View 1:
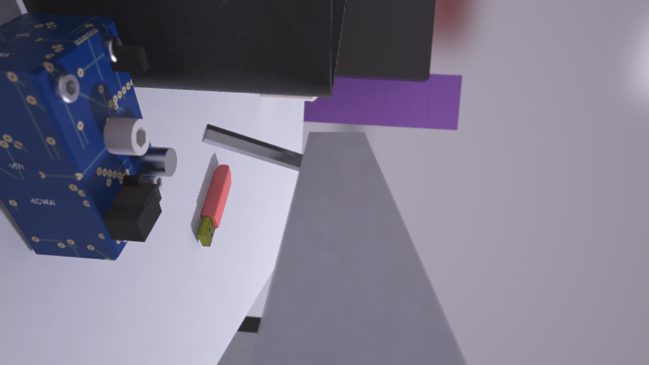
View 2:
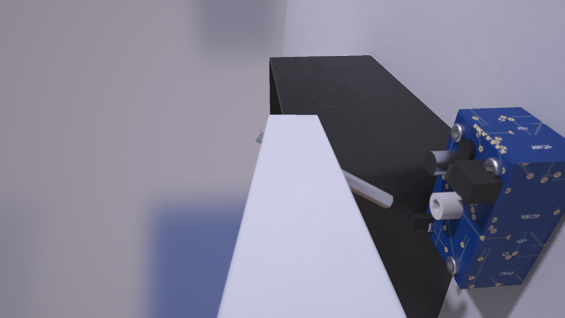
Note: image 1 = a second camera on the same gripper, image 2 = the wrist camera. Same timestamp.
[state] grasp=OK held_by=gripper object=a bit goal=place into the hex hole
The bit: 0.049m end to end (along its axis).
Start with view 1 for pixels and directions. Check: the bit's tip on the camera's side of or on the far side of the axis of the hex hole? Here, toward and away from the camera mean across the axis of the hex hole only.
Far side

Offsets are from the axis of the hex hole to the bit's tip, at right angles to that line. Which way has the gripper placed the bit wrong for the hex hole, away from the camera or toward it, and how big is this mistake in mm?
Away from the camera, 2.5 mm.

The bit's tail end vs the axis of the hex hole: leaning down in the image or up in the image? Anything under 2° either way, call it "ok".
Down

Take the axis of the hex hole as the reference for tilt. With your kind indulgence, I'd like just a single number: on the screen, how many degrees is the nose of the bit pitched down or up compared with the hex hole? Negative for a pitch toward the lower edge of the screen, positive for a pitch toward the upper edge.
+14°
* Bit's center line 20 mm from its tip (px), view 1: [280, 156]

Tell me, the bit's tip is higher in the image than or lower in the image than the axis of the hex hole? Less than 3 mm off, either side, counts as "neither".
neither

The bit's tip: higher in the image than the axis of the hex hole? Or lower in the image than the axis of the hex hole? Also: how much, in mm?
Higher, 2.0 mm
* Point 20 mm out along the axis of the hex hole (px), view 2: [376, 209]
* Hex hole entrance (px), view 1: [141, 137]

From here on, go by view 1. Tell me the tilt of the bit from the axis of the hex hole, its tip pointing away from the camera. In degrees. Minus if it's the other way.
-26

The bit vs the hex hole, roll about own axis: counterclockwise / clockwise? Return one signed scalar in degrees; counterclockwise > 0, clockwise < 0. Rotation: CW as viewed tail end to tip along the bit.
-3

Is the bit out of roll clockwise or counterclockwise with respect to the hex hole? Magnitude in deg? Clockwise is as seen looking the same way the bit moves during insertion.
Clockwise, 3°
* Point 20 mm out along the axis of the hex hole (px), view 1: [223, 142]
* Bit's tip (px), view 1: [204, 132]
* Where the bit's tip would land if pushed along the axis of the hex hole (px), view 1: [146, 129]
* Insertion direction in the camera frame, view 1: [-1.00, -0.07, 0.06]
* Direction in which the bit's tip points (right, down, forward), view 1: [-0.88, -0.27, -0.39]
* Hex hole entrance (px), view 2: [436, 206]
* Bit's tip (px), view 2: [389, 202]
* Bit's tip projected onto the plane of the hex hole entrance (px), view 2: [431, 200]

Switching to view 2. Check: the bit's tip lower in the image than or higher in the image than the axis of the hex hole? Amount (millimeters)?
Higher, 2.0 mm
